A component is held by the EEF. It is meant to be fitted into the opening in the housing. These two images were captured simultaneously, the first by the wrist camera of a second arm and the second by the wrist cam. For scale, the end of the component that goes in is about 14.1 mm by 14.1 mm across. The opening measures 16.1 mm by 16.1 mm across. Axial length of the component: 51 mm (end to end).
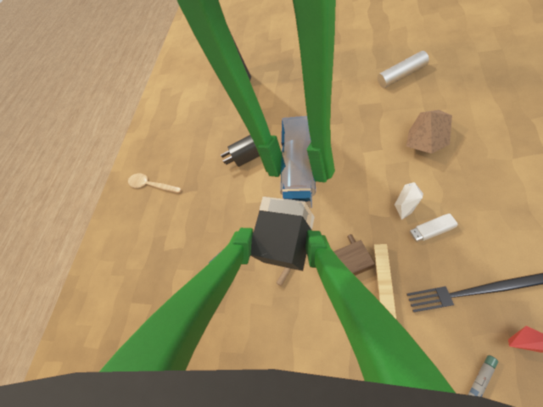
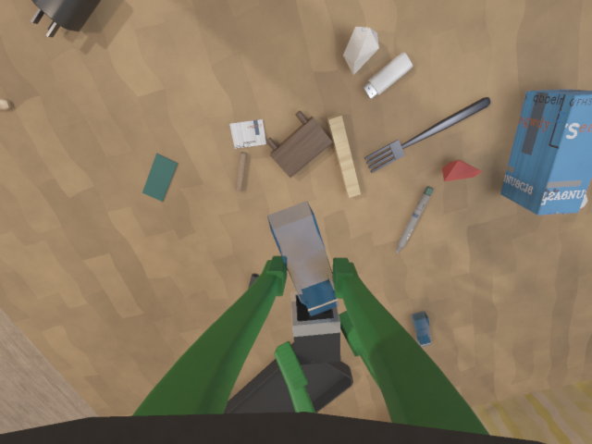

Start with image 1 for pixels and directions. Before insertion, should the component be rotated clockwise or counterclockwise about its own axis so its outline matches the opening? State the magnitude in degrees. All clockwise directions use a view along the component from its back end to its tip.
clockwise, 8 deg
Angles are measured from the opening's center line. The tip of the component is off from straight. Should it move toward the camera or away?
away
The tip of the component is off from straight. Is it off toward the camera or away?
toward
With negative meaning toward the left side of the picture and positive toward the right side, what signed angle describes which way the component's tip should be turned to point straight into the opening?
-11°
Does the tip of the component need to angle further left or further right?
Further left
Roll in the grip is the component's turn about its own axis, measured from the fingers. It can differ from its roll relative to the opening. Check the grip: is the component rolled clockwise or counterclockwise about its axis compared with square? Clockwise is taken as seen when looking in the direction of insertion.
counterclockwise
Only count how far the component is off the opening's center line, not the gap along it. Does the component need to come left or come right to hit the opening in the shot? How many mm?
Left, 4 mm
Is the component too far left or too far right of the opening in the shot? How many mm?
Right, 4 mm
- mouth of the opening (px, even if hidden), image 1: [289, 206]
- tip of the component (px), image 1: [297, 203]
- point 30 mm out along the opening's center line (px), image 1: [301, 155]
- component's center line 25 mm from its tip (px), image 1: [298, 161]
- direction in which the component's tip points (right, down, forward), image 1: [-0.04, 0.92, -0.39]
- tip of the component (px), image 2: [321, 301]
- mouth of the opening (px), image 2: [313, 305]
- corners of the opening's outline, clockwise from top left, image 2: [296, 295], [328, 292], [332, 317], [298, 320]
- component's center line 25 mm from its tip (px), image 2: [307, 262]
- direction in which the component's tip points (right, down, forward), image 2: [0.29, 0.81, 0.51]
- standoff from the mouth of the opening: 2 mm
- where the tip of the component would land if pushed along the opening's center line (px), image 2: [321, 304]
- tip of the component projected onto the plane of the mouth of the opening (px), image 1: [296, 207]
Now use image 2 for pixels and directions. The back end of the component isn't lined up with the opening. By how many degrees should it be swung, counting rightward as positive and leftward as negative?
+12°
